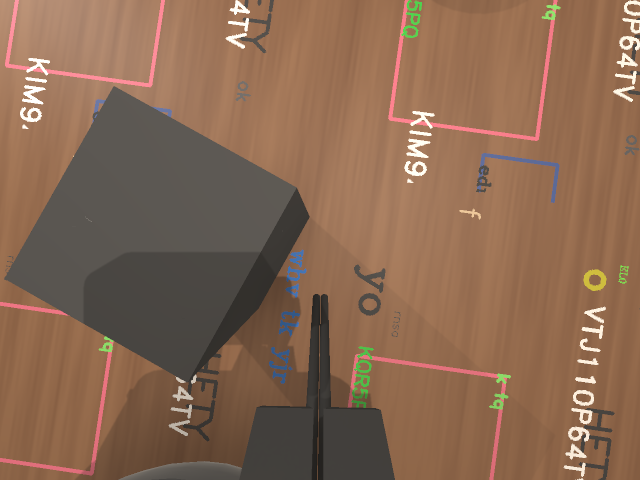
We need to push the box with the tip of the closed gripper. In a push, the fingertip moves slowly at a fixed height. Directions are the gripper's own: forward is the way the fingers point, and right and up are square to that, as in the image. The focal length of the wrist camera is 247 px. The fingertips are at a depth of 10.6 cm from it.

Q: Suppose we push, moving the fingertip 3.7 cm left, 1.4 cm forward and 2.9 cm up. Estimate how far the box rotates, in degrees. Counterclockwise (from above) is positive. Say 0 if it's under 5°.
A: 13

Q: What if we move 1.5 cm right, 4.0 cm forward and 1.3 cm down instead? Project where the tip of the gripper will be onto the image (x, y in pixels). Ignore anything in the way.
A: (346, 280)
